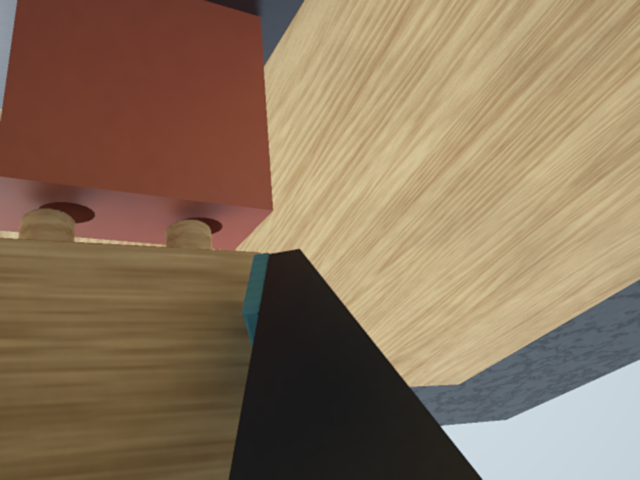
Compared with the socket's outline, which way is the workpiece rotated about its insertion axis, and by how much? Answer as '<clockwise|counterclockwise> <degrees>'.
counterclockwise 3.6

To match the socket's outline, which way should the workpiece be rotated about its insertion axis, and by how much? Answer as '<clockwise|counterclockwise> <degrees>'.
clockwise 3.6

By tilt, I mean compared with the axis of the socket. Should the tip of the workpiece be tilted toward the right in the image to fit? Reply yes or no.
yes

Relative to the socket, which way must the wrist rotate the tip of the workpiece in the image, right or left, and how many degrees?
Right, 1.5 degrees

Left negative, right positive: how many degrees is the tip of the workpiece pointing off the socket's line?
-1.5°

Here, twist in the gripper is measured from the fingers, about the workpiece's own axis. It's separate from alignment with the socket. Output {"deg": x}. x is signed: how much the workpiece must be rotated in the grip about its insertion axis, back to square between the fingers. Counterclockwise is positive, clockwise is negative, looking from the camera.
{"deg": 31.0}

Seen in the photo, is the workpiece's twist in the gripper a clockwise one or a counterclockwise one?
It's a clockwise twist.

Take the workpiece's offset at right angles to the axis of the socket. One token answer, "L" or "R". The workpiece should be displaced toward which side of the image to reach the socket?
R

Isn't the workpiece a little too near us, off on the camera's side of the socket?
Yes

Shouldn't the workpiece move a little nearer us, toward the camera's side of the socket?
No

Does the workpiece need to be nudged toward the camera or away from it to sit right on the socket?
Away from it

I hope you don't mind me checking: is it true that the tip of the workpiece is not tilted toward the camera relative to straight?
Yes

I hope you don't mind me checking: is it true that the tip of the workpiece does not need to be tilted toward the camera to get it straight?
No

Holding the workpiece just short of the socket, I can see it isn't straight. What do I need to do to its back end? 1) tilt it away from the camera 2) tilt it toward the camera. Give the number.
1
